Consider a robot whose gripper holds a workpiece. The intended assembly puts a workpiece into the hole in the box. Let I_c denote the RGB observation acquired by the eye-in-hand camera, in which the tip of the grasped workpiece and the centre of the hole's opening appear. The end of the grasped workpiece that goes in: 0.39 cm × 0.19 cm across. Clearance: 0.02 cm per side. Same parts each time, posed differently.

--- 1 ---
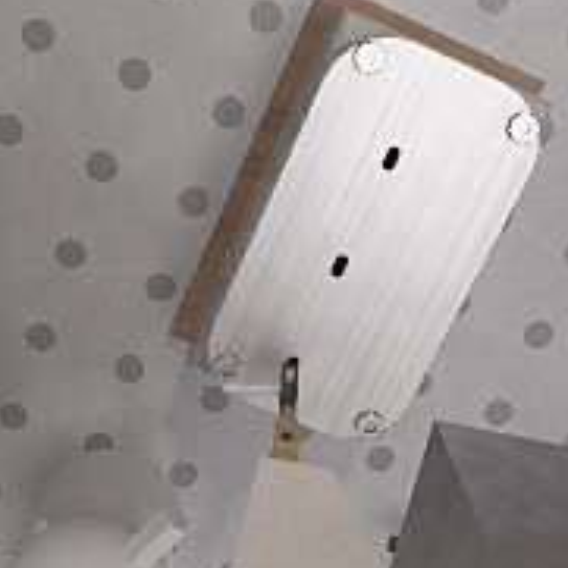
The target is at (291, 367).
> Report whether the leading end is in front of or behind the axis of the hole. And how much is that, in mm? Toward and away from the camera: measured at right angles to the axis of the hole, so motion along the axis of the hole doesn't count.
0 mm
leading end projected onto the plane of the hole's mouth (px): (290, 367)
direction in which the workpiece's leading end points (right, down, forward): [0.04, -0.21, 0.98]

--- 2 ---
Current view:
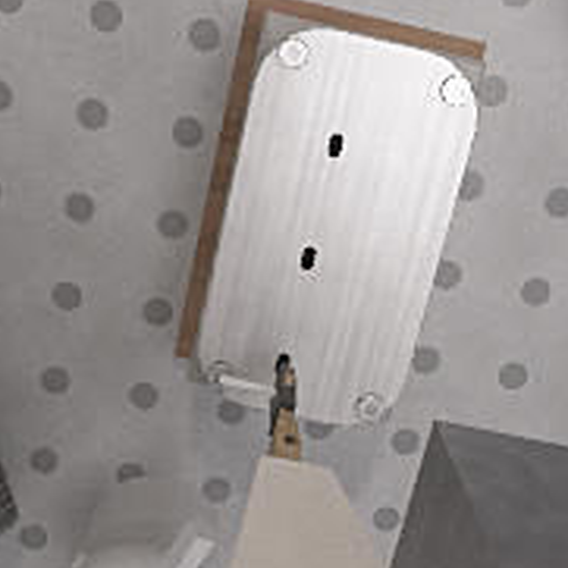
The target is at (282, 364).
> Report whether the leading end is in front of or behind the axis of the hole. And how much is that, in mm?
0 mm
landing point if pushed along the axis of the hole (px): (283, 364)
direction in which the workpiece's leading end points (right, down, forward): [0.02, -0.20, 0.98]

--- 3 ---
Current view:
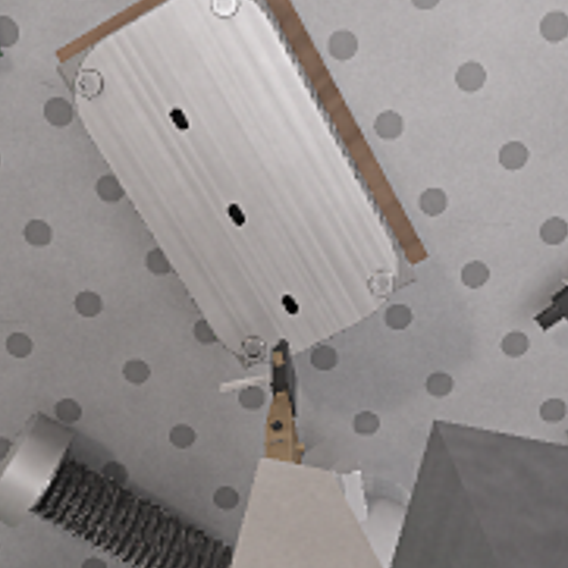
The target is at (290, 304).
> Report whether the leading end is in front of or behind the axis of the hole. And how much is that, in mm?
behind, 3 mm
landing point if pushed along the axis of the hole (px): (284, 319)
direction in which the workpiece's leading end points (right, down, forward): [0.02, -0.27, 0.96]

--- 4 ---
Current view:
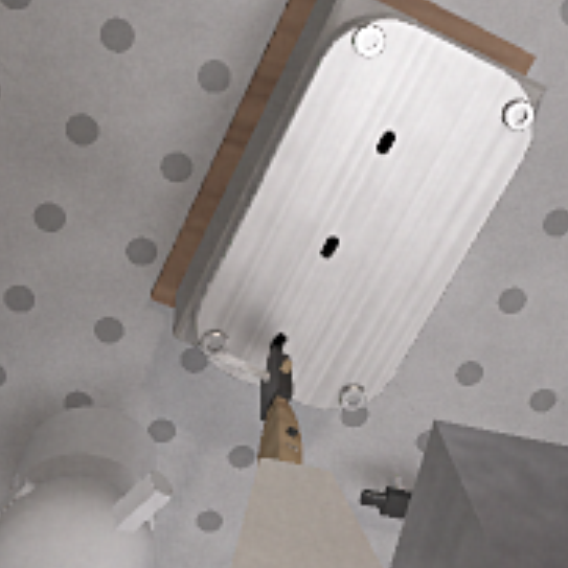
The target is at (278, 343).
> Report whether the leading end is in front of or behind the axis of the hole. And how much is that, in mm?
behind, 1 mm
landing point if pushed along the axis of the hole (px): (273, 346)
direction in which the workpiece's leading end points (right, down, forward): [-0.02, -0.25, 0.97]

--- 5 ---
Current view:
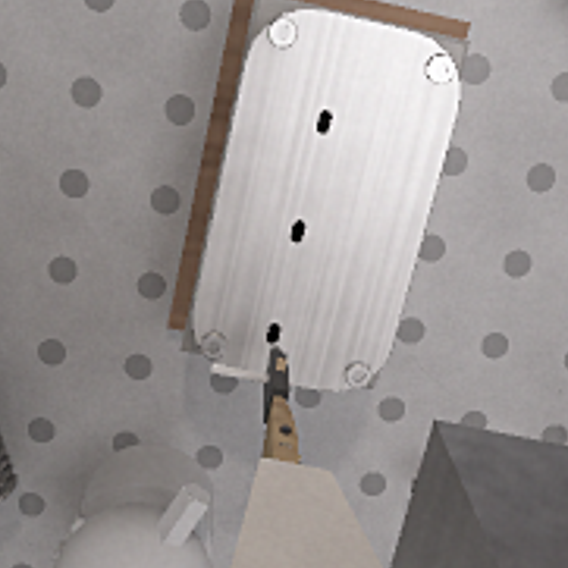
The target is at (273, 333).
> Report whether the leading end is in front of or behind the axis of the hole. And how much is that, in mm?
0 mm
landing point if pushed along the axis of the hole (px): (273, 333)
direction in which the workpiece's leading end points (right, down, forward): [-0.02, -0.25, 0.97]

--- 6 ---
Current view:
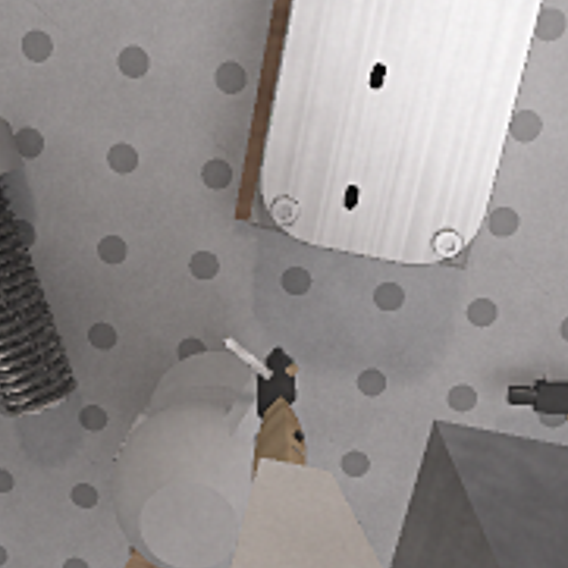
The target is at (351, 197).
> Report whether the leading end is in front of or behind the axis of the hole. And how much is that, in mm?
behind, 29 mm
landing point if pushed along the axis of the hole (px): (274, 352)
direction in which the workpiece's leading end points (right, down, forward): [-0.02, -0.25, 0.97]
